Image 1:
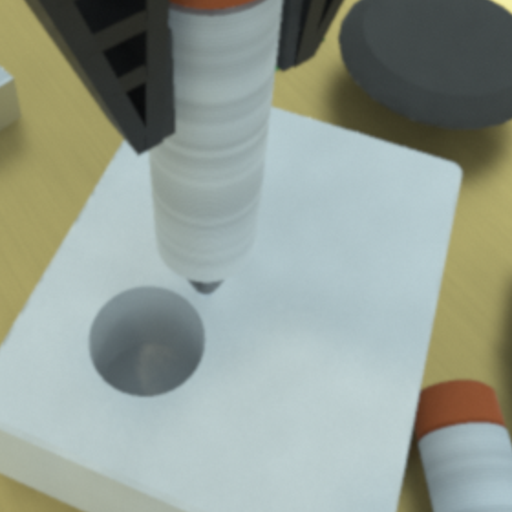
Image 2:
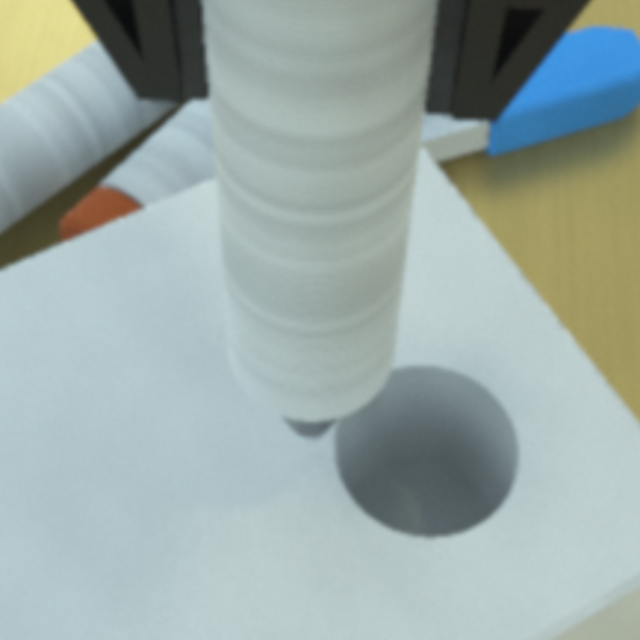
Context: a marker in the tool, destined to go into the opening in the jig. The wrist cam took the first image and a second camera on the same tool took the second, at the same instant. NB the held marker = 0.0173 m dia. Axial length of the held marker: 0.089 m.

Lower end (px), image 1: (205, 295)
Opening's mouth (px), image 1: (147, 338)
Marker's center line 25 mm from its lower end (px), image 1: (206, 224)
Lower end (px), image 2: (309, 438)
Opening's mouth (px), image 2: (426, 447)
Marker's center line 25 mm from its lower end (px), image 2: (312, 326)
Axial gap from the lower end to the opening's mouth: 1.3 mm
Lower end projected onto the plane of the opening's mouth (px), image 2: (309, 443)
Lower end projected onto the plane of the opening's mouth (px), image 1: (205, 298)
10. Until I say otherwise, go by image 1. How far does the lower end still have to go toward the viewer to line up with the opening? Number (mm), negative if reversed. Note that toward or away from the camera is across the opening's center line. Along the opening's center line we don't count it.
8.4
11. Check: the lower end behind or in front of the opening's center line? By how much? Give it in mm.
8.4 mm behind
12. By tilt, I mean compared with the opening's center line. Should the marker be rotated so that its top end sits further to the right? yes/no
yes
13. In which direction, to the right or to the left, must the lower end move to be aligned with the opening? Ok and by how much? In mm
10.7 mm left
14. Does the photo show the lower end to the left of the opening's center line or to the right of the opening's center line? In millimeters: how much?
10.7 mm right
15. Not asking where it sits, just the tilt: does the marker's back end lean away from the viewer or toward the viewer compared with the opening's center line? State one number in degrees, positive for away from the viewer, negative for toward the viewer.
-1
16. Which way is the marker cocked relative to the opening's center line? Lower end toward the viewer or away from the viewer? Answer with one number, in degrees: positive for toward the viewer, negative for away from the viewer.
-1
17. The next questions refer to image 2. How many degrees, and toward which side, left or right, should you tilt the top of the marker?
2 degrees, left
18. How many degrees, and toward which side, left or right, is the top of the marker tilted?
2 degrees, right
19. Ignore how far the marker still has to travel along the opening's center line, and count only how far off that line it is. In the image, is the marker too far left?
Yes
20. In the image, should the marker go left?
No
